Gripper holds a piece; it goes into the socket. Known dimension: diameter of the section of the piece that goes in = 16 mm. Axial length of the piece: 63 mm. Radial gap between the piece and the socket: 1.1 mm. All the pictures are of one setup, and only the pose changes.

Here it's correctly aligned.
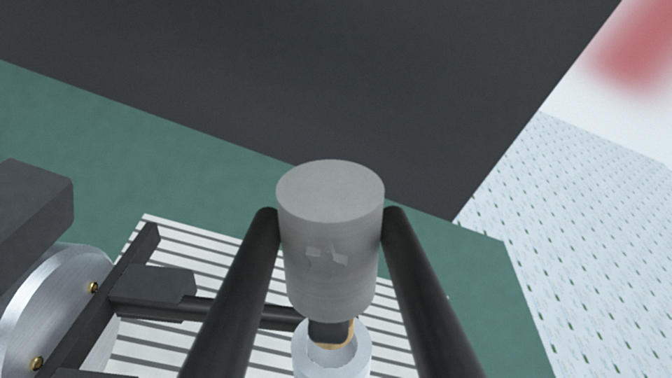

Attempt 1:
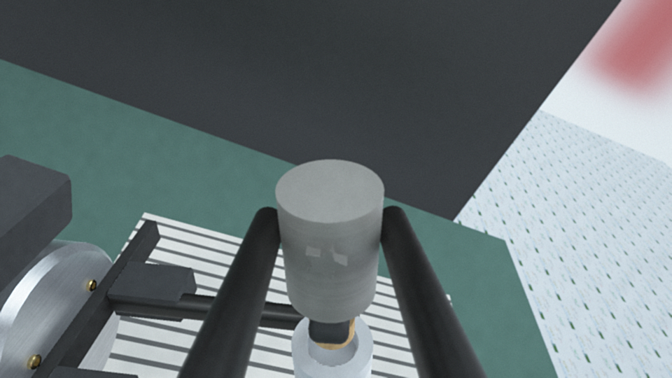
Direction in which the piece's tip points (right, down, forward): [0.01, 0.81, 0.58]

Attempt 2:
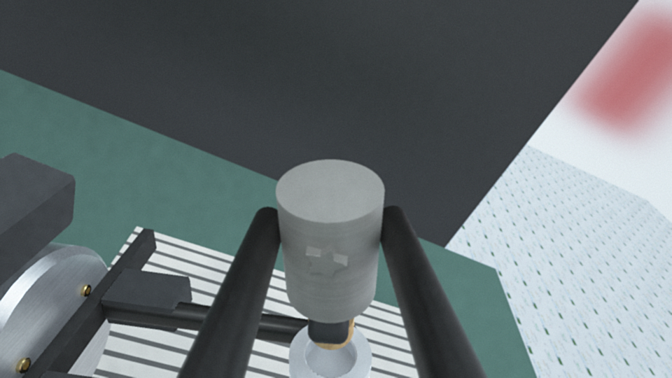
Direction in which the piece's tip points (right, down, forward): [0.00, 0.81, 0.58]

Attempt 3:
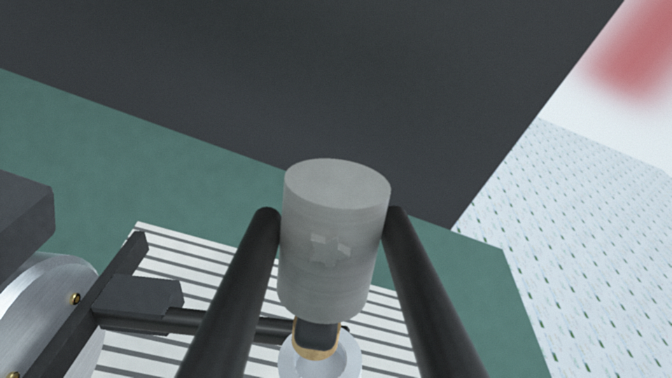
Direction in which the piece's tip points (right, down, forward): [-0.12, 0.87, 0.47]

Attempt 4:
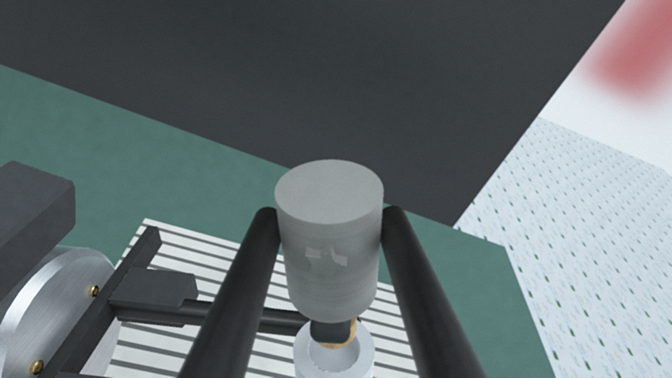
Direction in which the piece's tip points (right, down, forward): [0.02, 0.81, 0.59]

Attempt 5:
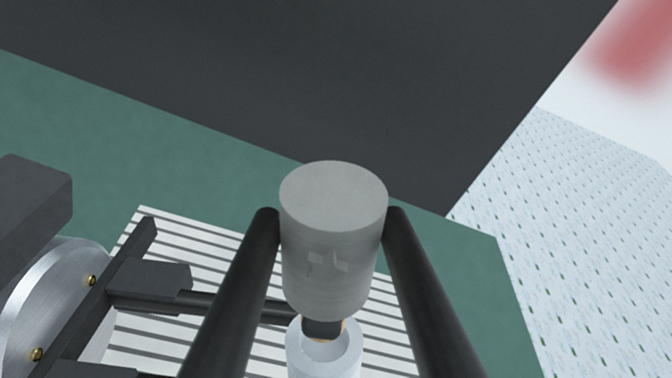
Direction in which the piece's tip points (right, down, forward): [-0.07, 0.76, 0.64]

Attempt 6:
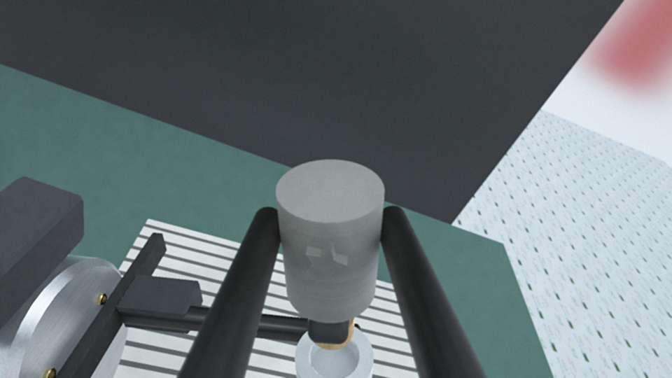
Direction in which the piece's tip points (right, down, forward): [0.00, 0.81, 0.58]

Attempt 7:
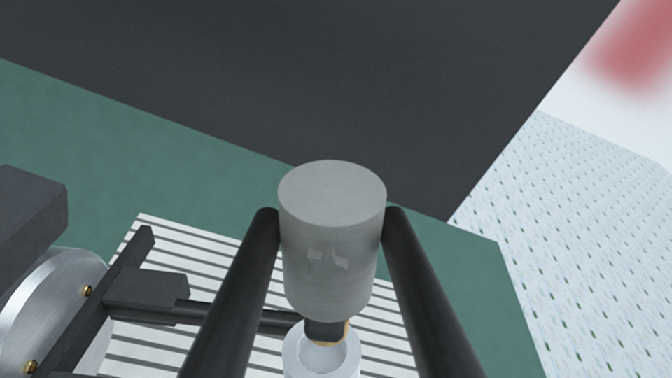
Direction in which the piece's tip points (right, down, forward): [-0.04, 0.79, 0.61]
